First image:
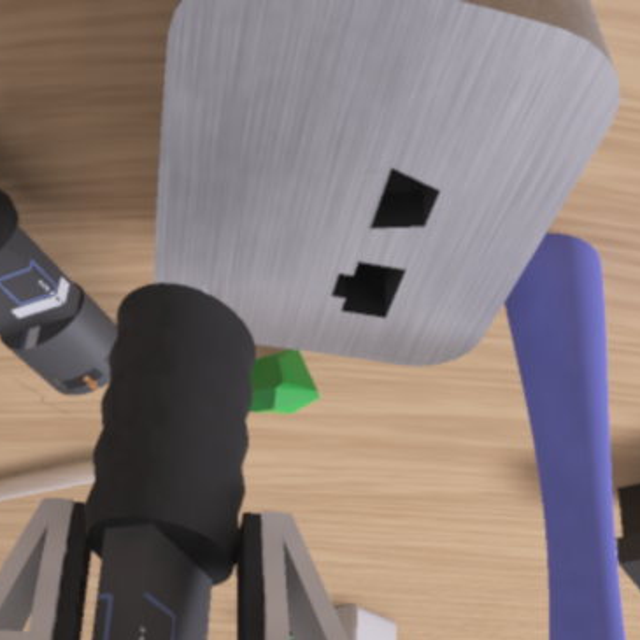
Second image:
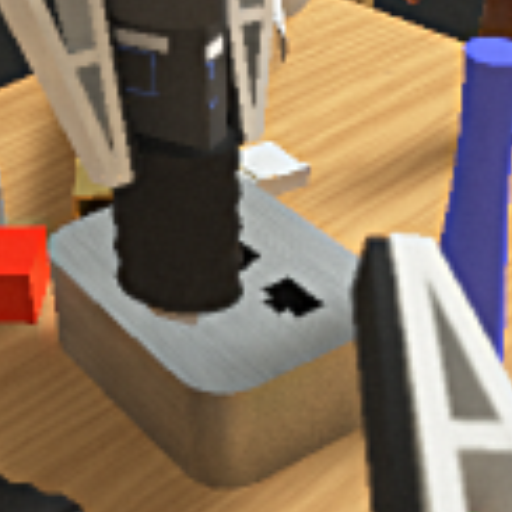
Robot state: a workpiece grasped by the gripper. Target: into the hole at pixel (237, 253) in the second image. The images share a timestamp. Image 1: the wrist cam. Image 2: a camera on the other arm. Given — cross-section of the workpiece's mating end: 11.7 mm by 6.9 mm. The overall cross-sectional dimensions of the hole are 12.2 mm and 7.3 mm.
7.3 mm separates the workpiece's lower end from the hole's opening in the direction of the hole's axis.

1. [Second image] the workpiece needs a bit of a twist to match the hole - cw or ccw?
cw
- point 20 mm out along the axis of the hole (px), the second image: (236, 174)
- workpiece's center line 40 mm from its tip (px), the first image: (162, 556)
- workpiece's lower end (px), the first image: (192, 299)
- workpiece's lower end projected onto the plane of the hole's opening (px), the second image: (182, 342)
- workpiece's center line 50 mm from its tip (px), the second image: (169, 80)
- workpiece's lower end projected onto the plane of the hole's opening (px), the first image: (198, 261)
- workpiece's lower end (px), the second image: (180, 313)
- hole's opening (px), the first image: (406, 204)
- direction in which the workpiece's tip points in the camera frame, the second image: [-0.01, 0.75, 0.66]
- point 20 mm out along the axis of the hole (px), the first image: (410, 317)
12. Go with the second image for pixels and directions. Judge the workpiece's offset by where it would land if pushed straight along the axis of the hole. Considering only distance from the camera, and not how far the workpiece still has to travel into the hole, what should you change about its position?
Move it farther from the camera
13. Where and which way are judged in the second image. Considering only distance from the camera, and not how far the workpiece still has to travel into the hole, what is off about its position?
It is too close to the camera
